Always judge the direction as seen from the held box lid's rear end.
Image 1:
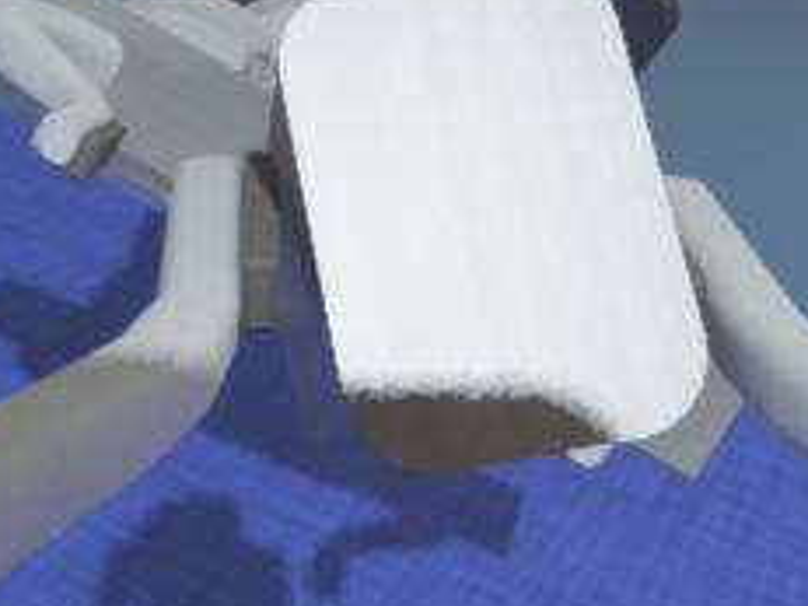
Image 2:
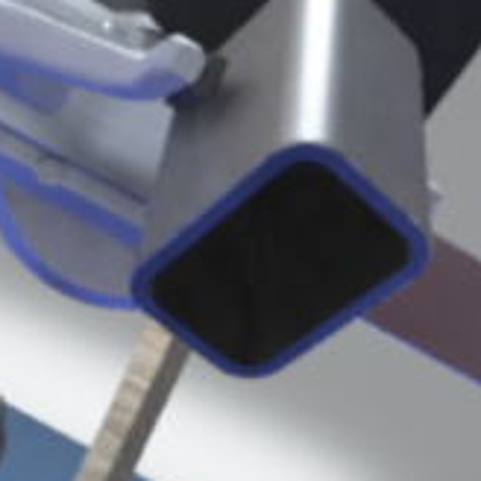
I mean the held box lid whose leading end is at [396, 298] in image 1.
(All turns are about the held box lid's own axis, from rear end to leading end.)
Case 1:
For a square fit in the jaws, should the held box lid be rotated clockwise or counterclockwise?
Clockwise

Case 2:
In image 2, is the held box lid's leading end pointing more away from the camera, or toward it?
Toward
